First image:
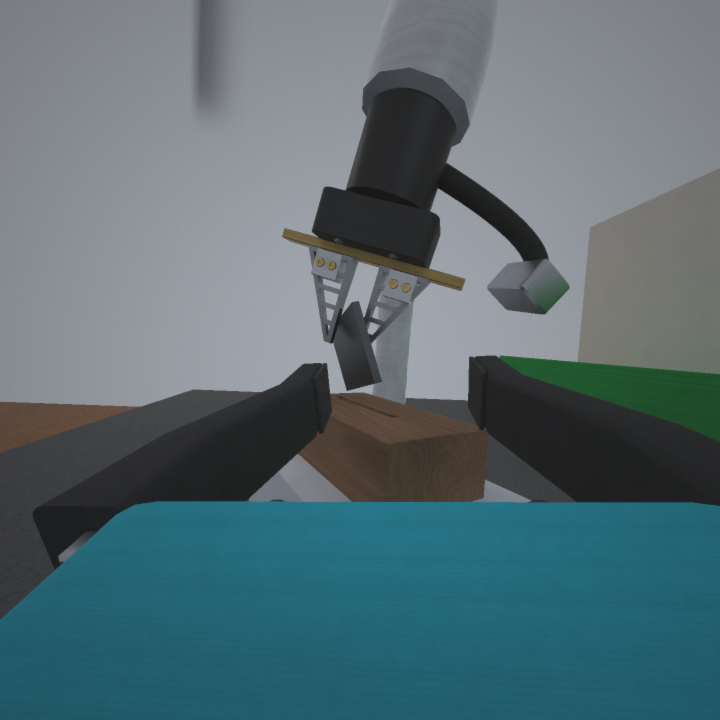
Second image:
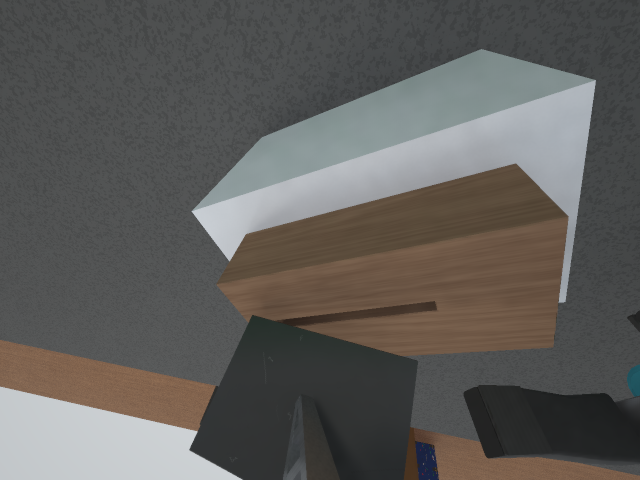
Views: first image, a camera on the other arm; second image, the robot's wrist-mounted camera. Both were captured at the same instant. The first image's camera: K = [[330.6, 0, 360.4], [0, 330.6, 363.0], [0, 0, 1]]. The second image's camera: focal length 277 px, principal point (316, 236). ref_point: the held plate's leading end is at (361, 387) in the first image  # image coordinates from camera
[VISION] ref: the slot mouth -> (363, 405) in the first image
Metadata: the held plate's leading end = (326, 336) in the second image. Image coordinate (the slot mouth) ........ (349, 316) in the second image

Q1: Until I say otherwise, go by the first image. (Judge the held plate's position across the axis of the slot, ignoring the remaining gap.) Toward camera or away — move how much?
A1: 7.6 mm toward the camera.
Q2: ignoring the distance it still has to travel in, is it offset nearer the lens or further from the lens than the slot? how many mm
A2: further from the lens, 7.6 mm
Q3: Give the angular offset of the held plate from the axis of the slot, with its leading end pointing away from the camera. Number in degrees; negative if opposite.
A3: -7
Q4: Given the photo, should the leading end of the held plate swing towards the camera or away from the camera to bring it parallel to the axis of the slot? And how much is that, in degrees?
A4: away, 7°
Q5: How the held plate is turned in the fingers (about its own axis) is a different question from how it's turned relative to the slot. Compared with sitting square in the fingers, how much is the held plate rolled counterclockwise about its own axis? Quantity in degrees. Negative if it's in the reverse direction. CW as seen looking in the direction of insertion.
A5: +29
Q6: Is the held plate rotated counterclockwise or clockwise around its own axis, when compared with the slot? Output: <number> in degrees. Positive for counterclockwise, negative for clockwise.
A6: -14
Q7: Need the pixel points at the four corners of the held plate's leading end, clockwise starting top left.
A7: (346, 391), (352, 389), (382, 381), (374, 383)
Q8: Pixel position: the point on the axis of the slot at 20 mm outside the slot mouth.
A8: (364, 373)
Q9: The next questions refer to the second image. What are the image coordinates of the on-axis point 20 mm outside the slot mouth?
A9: (345, 364)
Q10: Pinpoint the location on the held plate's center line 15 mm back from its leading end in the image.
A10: (313, 379)
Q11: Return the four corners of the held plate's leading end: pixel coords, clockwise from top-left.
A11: (252, 314), (418, 360), (417, 363), (256, 318)
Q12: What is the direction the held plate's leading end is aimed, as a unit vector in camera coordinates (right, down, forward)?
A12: [0.32, -0.79, 0.52]
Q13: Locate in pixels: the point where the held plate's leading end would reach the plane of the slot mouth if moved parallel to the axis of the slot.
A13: (330, 314)
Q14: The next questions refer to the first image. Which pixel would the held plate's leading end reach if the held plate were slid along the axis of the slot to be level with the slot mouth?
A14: (361, 403)
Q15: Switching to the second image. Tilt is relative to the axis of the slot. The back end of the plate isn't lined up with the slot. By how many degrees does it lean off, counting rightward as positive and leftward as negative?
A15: -9°
